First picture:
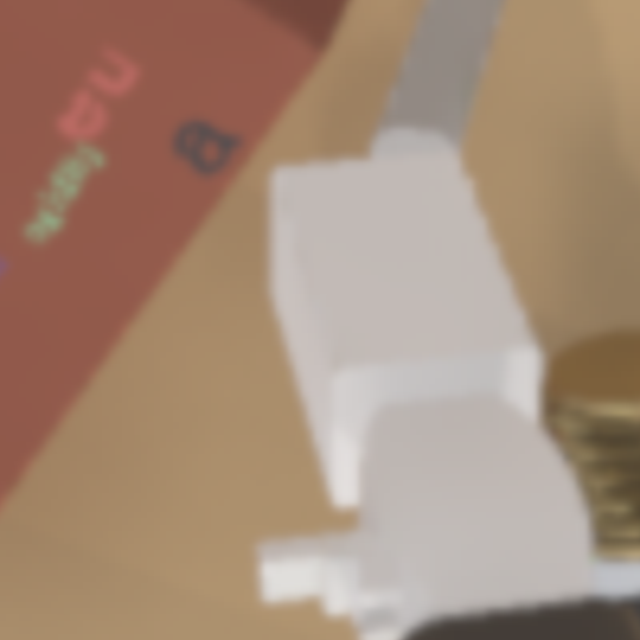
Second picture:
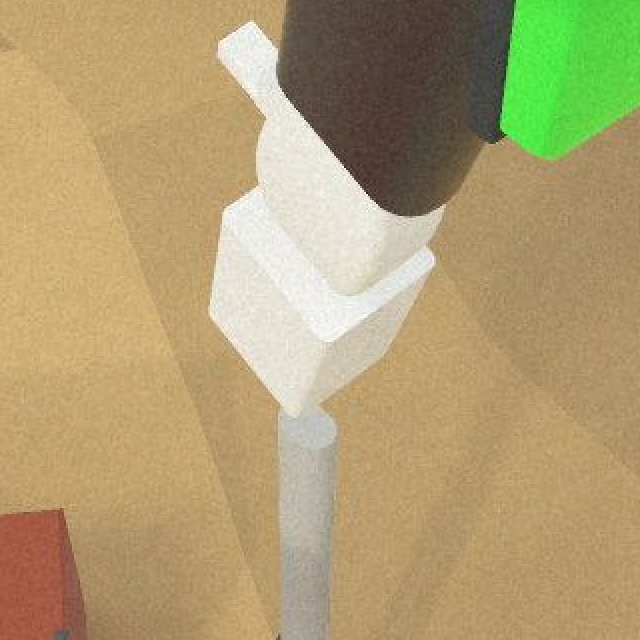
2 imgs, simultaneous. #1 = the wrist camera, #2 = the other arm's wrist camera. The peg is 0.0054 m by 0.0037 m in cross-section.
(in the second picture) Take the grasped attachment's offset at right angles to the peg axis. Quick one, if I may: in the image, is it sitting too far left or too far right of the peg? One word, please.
left
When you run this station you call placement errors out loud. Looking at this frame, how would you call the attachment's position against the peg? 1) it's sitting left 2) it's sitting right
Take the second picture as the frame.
1
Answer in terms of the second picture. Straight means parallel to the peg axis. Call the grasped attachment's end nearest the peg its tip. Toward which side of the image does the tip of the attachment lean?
Left
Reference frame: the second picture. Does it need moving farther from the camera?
No.
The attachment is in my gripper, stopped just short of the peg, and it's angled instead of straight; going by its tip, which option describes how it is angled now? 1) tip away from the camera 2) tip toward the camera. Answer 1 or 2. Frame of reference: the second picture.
1
